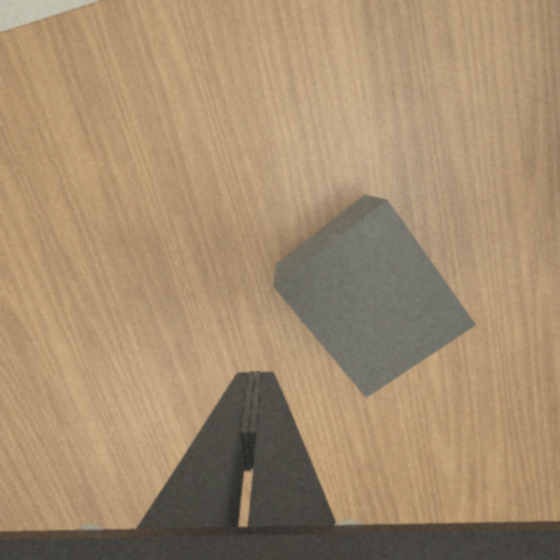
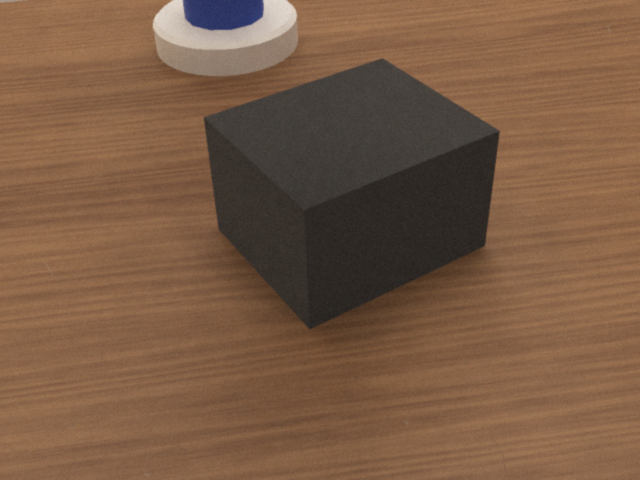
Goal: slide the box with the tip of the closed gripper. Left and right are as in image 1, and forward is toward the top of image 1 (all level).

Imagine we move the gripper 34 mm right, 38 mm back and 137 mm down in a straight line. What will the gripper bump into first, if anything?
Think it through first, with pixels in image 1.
Path of the gripper's tip: (256, 388) to (322, 328)
Height above the table: 166 mm to 29 mm
After 115 mm, a finger hits the box at (320, 343).
Answer: The box
